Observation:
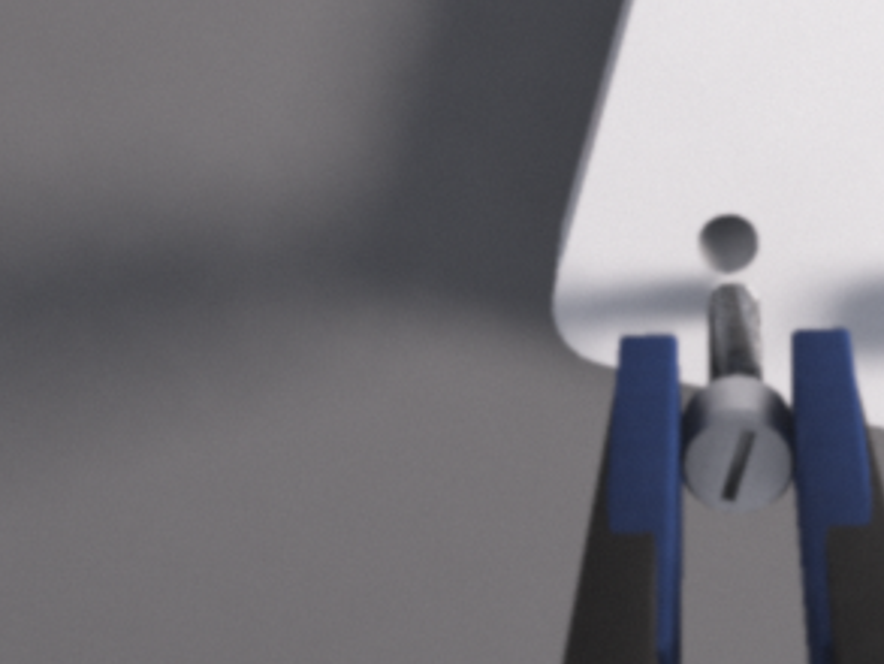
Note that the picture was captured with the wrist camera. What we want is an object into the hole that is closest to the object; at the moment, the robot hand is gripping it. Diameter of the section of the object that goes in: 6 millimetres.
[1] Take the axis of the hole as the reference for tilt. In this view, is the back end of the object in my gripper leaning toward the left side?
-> Yes

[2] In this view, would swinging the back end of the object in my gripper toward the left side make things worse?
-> Yes

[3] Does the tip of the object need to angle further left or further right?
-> Further left

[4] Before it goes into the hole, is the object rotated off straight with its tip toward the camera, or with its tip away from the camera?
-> It's rotated with its tip toward the camera.

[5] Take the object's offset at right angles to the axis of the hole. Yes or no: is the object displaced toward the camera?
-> No
